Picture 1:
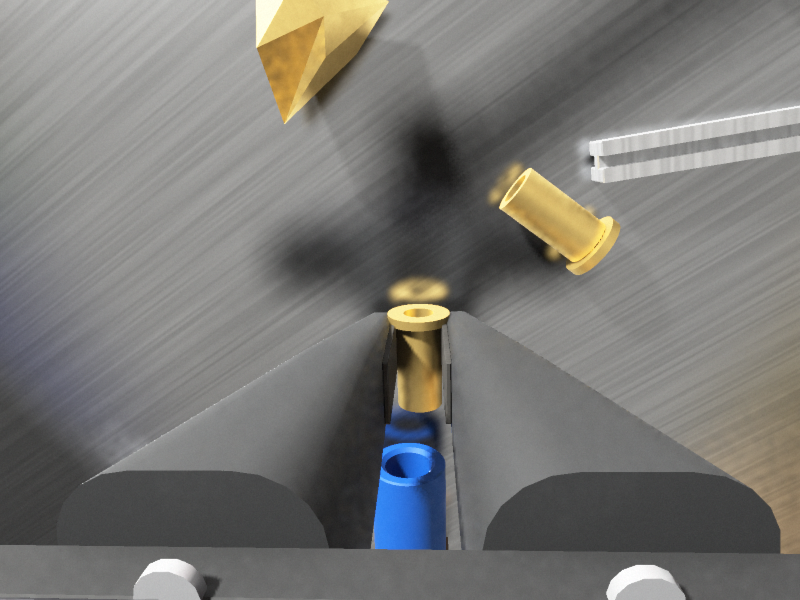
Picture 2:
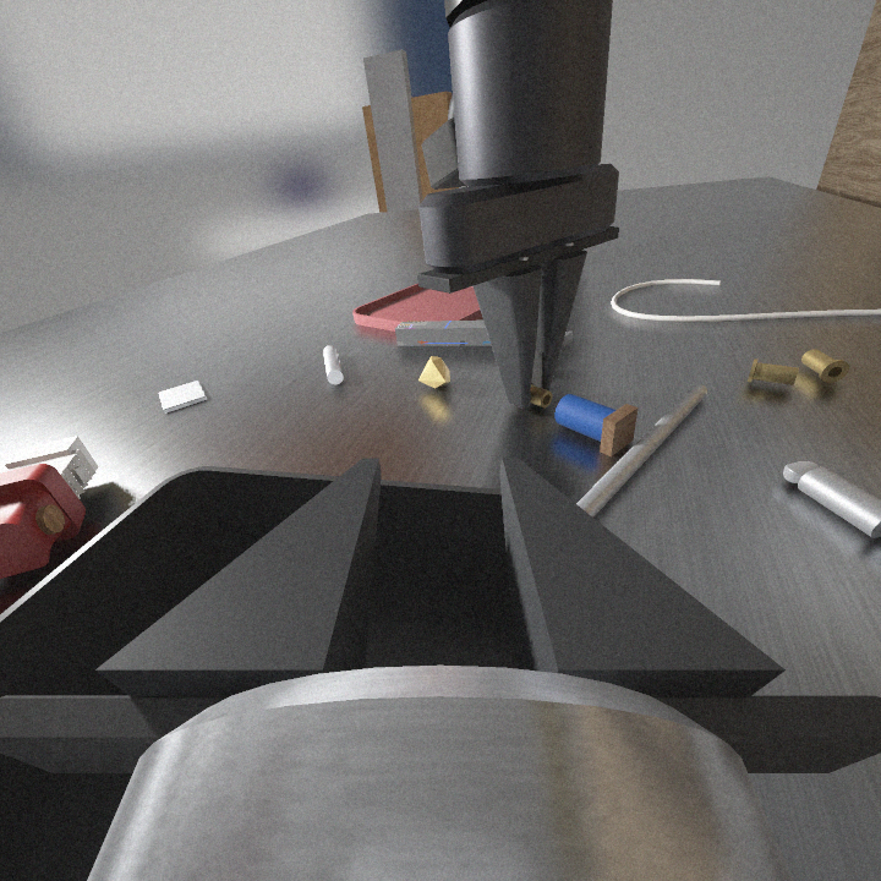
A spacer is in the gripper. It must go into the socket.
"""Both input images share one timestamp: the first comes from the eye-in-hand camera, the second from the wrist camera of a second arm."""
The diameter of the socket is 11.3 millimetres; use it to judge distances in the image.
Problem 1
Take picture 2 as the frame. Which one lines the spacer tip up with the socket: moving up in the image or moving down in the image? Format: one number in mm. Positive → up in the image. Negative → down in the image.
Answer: -1.2
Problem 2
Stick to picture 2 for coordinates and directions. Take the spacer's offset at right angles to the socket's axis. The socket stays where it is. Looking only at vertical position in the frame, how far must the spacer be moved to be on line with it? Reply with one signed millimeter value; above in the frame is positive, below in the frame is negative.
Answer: -1.2 mm
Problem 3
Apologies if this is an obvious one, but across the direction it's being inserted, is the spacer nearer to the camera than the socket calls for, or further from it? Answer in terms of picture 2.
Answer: further
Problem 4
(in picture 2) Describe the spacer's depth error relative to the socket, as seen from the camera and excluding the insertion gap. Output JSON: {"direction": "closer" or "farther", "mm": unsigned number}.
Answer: {"direction": "farther", "mm": 3.1}
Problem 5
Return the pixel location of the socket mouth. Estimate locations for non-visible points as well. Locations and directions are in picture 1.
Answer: (408,461)
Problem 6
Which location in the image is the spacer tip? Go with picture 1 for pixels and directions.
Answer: (420,401)
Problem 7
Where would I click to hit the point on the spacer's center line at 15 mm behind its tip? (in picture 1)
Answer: (418,342)
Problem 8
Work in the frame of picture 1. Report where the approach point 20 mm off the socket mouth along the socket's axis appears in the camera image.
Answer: (406,386)
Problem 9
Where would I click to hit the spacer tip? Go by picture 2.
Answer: (546,399)
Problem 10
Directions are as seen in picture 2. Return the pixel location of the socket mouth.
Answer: (564,408)
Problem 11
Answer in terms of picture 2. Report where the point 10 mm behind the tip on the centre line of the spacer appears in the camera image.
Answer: (533,394)
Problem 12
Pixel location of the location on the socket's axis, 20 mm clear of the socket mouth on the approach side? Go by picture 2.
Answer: (537,398)
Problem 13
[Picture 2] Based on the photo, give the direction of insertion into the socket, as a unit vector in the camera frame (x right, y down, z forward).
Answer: [0.62, 0.37, -0.69]
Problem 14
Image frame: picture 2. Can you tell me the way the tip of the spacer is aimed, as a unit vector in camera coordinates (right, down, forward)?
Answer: [0.62, 0.37, -0.69]
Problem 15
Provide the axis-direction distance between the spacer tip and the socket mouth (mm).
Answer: 15.7
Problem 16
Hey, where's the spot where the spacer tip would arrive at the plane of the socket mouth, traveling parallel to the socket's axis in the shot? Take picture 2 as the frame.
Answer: (568,408)
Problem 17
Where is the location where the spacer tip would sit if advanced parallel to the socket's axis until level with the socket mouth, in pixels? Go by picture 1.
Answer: (421,460)
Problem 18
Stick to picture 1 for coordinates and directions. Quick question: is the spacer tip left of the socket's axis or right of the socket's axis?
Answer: right
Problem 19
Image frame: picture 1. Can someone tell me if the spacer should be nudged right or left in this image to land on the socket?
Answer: It should be nudged left.
